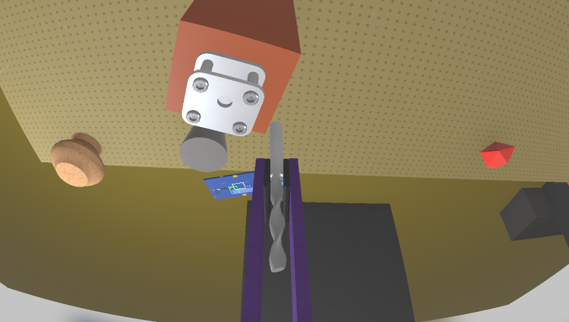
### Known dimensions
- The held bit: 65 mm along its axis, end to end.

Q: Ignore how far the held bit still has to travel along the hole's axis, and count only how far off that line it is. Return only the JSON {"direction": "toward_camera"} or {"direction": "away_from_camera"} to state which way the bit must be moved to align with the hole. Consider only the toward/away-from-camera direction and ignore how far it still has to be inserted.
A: {"direction": "toward_camera"}
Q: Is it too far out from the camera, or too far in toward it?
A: Too far out from the camera, 8.0 mm.
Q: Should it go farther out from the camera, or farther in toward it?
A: Farther in toward the camera, 8.0 mm.
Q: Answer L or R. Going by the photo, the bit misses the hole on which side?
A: R
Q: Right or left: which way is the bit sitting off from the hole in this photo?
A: right
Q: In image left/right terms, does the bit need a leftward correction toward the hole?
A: Yes
